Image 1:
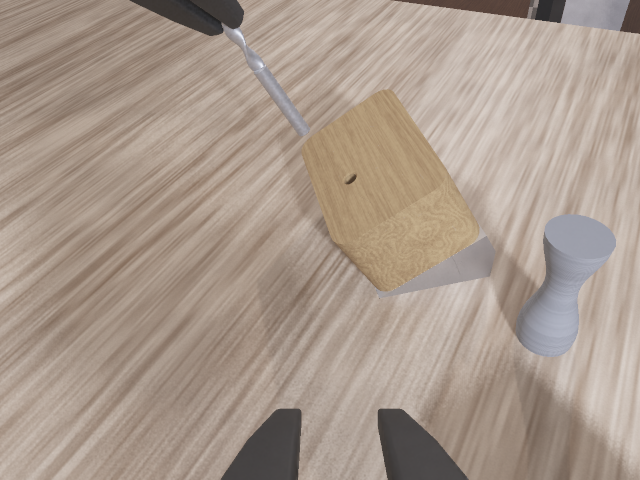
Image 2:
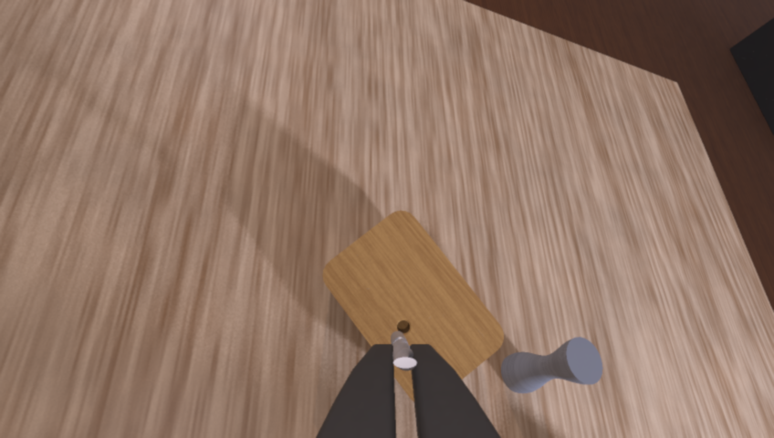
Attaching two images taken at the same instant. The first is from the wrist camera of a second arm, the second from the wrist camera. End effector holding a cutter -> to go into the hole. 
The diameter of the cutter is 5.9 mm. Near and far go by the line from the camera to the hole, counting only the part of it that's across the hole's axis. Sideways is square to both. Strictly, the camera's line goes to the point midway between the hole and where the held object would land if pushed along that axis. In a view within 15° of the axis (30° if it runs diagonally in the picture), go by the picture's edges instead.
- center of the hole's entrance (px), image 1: [349, 178]
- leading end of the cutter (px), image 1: [304, 132]
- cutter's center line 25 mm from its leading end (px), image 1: [273, 87]
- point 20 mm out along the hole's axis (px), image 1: [327, 150]
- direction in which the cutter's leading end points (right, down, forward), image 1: [0.50, 0.60, 0.62]
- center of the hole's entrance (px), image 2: [403, 327]
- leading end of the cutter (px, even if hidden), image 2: [397, 338]
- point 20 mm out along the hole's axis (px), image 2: [405, 332]
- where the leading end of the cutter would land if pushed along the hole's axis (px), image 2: [395, 328]
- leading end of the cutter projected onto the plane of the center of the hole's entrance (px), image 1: [342, 180]
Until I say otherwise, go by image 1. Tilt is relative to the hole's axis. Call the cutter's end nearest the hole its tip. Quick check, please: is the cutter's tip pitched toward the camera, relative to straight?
Yes
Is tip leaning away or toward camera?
toward
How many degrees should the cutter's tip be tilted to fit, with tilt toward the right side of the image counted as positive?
3°
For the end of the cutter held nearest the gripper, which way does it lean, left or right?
right
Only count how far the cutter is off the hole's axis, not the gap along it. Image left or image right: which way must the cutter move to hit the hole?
Image right
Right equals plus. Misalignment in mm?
-3.1 mm
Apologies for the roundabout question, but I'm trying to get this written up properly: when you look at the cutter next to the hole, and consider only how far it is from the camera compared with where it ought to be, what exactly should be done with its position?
Move it closer to the camera
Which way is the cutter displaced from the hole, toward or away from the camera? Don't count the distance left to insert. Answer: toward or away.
away
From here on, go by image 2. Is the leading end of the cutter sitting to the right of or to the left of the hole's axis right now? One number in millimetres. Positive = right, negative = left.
-3.8
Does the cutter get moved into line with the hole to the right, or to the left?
right
